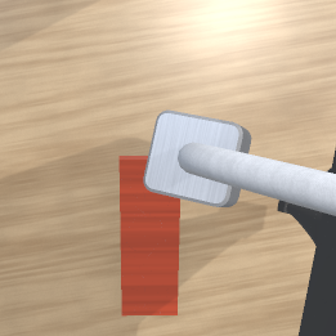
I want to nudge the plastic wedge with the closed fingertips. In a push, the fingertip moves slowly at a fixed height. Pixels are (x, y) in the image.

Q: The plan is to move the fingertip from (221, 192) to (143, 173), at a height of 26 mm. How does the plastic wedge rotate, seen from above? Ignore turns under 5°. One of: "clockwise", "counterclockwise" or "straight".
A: counterclockwise
